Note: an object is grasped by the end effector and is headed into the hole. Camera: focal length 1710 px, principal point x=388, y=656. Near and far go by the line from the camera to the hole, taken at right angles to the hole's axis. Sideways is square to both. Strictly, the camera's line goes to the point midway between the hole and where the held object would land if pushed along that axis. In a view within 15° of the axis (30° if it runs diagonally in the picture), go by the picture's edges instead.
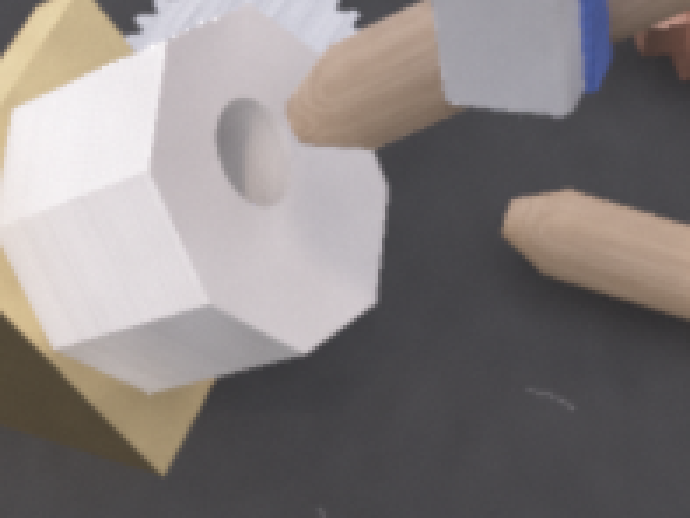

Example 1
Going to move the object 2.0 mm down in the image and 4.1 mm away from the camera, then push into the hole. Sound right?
No. Tilt the object's rear end 3.7° down in the image and 17.6° towards the camera, pivoting on its leading end. Then make that move, and slide it straight in.
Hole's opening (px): x=255, y=153
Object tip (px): x=297, y=122
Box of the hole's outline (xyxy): [216, 98, 292, 207]
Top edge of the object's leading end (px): x=288, y=100
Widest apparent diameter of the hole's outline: 113 px
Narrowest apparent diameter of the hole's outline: 71 px
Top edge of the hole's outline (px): x=235, y=99
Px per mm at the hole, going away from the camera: 4.2
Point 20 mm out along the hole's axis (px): x=351, y=117
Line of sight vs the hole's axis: 48.9°
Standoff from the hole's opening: 13.3 mm
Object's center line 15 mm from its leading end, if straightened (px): x=374, y=94
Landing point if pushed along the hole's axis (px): x=234, y=146
